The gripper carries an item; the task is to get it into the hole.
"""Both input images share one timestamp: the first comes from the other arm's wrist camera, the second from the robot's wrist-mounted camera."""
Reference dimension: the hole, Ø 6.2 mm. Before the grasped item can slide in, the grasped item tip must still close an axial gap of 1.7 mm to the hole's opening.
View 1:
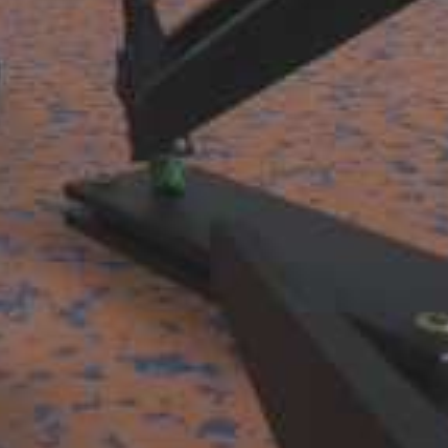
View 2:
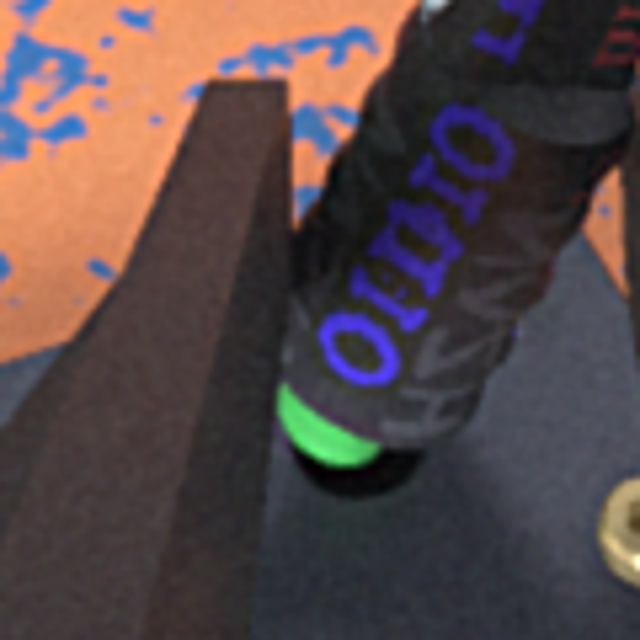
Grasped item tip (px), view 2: (330, 418)
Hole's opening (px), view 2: (359, 441)
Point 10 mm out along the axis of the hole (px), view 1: (165, 139)
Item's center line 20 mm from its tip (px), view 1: (150, 78)
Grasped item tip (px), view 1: (167, 186)
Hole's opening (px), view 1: (166, 193)
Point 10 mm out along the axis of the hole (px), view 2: (354, 304)
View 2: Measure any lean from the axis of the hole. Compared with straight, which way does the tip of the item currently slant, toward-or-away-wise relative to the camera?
Toward the camera
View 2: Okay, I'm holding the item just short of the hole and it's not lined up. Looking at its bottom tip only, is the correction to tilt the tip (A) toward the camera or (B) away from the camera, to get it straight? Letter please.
B
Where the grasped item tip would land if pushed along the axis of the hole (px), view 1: (167, 195)
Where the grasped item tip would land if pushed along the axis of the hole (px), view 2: (331, 440)
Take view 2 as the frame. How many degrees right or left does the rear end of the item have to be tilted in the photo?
23.5° left.
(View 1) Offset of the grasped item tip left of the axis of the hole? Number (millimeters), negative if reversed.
-0.3
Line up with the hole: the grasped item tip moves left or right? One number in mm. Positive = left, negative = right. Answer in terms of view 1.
+0.3
